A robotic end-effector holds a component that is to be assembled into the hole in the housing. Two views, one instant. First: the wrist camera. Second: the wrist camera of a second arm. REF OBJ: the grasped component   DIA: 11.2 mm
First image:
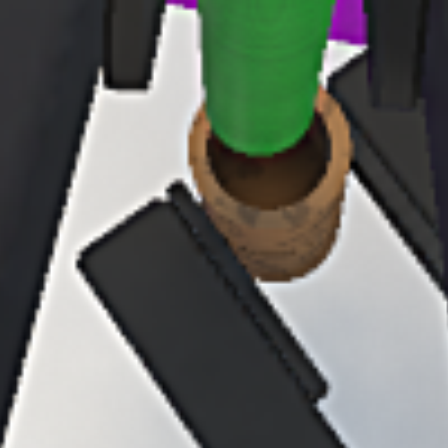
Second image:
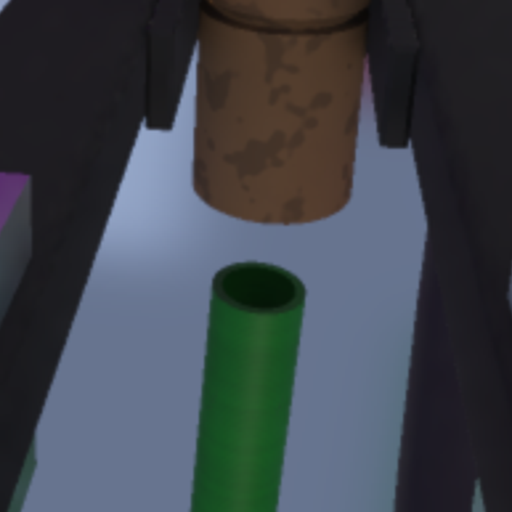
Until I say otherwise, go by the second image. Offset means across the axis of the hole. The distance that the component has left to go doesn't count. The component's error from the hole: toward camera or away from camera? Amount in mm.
Away from camera, 2.2 mm.
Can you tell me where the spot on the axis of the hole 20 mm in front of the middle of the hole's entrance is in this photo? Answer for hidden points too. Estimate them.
[260, 334]
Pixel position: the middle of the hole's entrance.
[271, 184]
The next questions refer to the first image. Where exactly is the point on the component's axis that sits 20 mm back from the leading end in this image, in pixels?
[262, 50]
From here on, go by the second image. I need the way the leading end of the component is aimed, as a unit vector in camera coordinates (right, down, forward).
[0.07, -0.93, -0.37]
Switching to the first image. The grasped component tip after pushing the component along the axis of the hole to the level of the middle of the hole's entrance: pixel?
[261, 128]
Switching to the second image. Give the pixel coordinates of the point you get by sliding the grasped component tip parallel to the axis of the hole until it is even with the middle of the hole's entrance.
[266, 175]
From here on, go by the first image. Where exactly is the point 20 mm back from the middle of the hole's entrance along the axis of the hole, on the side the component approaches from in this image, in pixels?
[265, 110]
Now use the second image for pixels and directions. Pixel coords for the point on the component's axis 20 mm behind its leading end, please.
[243, 423]
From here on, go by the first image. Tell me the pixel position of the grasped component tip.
[259, 100]
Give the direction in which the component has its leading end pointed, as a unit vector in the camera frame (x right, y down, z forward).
[0.06, 0.28, 0.96]
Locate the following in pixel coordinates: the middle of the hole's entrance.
[268, 148]
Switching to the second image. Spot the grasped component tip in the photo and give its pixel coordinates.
[258, 287]
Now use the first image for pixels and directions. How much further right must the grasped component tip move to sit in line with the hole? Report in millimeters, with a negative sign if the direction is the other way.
0.7
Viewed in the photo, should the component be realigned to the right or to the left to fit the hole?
Right
